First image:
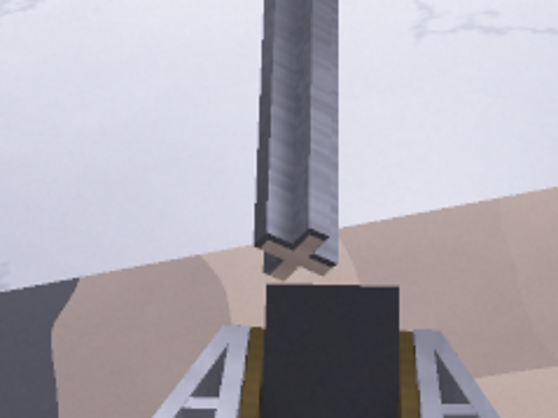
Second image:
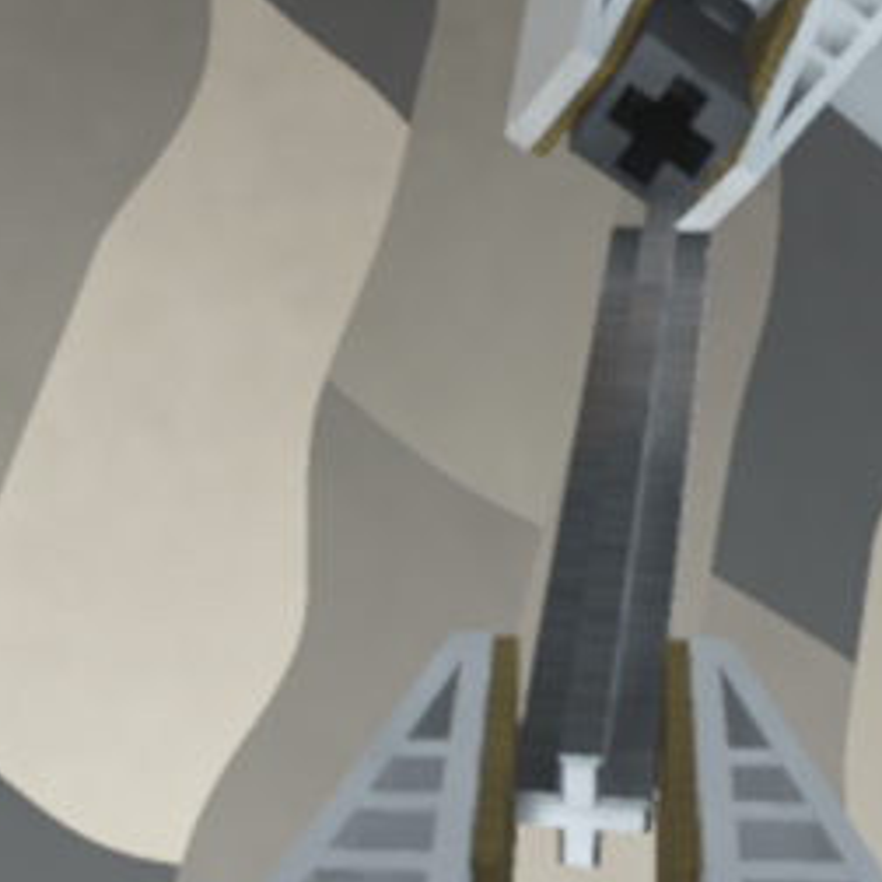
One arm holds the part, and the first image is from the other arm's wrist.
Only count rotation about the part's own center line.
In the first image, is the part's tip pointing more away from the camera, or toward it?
toward
